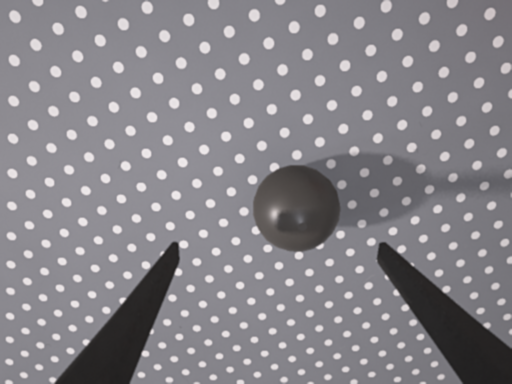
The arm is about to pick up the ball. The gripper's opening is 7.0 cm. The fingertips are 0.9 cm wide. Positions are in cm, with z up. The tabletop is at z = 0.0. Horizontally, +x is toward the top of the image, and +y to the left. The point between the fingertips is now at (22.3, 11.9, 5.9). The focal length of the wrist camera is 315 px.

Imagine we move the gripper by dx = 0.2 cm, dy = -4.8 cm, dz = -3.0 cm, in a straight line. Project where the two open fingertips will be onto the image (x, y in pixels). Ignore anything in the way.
(301, 212) and (459, 212)

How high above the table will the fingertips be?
2.9 cm

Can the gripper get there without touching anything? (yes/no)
no
